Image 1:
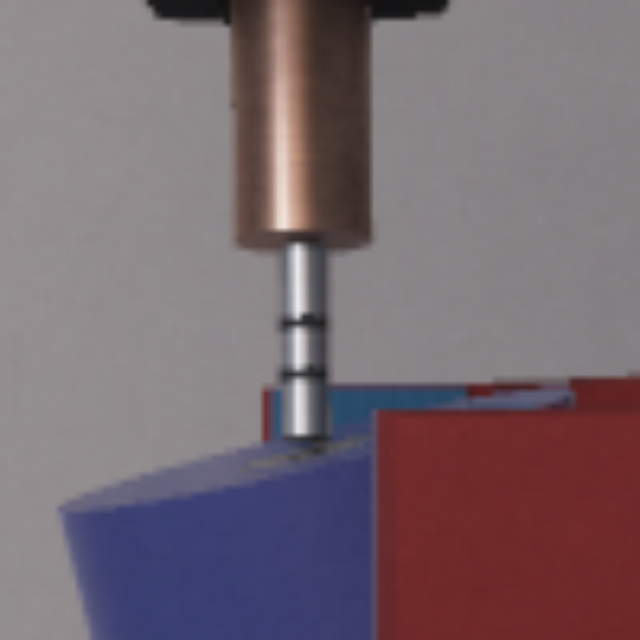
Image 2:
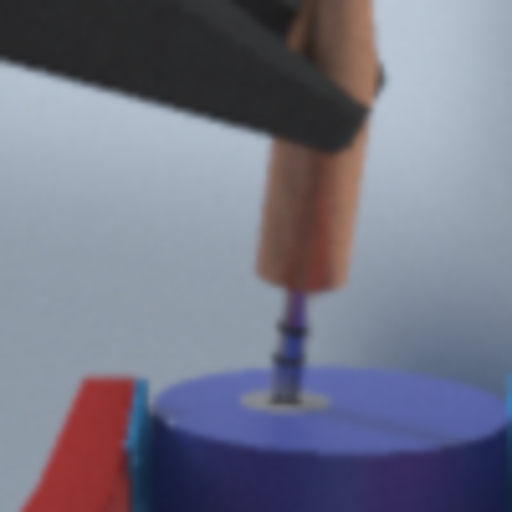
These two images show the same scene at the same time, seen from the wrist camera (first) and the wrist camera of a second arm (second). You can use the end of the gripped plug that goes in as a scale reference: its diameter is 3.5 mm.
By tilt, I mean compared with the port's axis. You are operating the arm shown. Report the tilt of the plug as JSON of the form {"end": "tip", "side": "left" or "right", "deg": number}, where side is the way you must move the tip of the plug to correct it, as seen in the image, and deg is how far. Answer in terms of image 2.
{"end": "tip", "side": "right", "deg": 6}
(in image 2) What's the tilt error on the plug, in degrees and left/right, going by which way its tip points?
6° left
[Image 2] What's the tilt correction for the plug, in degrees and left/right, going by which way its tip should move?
6° right
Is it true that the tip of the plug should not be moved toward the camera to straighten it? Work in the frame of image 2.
No
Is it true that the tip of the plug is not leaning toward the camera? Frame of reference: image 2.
Yes
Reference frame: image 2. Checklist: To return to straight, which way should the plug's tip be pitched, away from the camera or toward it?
The tip should be pitched 13° toward the camera.
